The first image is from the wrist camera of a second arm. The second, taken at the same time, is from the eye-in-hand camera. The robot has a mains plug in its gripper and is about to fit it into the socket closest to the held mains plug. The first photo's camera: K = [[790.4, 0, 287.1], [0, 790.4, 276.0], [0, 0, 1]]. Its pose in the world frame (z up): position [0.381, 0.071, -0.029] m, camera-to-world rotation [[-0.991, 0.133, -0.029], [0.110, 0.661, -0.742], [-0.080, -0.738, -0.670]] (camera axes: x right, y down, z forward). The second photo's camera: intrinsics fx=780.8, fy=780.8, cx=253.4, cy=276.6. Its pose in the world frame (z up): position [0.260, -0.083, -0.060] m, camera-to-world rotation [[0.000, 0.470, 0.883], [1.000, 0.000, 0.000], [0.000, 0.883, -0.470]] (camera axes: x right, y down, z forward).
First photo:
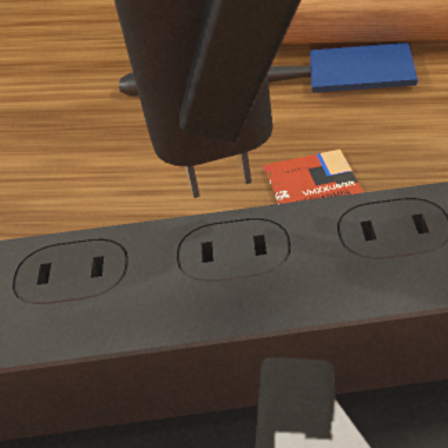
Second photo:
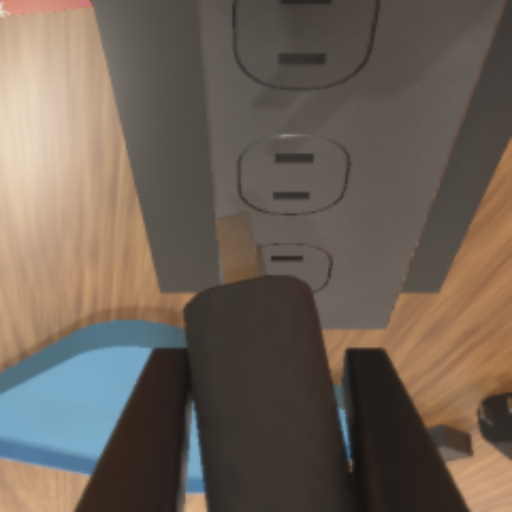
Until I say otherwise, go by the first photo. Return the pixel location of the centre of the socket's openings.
x=233, y=248
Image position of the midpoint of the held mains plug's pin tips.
x=219, y=183
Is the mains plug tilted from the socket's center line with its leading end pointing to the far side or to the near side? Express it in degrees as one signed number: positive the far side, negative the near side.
9
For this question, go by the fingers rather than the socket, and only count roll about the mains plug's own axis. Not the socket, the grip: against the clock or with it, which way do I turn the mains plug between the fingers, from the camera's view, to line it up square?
with
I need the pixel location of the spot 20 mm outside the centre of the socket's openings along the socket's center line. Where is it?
x=222, y=180
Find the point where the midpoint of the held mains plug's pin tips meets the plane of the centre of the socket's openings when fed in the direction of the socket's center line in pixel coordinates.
x=226, y=222
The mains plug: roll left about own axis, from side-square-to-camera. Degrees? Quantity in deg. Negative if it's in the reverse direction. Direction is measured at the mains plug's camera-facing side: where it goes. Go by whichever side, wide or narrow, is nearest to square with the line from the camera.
-7
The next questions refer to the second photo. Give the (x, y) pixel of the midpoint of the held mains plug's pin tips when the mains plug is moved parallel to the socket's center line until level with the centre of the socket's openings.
x=239, y=181
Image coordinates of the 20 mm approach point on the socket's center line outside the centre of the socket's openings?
x=295, y=266
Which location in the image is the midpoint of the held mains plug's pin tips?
x=239, y=232
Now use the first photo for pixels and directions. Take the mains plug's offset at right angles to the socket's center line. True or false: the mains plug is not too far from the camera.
False
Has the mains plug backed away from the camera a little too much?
Yes
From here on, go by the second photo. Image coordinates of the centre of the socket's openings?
x=293, y=177
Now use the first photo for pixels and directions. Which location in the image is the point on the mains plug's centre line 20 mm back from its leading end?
x=208, y=117
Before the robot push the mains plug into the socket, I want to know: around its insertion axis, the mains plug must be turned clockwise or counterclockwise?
Clockwise
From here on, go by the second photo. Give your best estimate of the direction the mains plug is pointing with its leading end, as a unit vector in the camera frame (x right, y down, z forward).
[-0.15, -0.87, 0.46]
